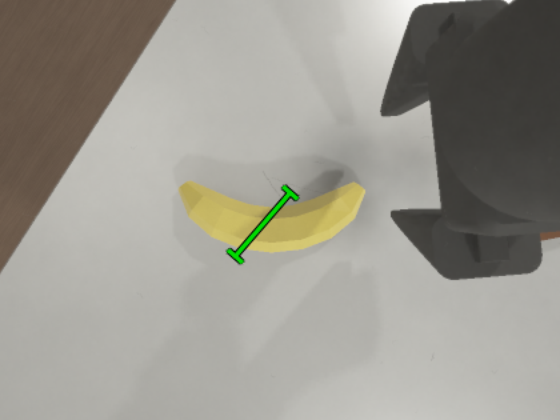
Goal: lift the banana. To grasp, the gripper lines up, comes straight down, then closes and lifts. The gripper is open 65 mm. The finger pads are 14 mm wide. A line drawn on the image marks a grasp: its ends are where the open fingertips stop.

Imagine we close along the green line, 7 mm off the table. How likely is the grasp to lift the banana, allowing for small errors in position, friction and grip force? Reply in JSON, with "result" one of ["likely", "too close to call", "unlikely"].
{"result": "likely"}
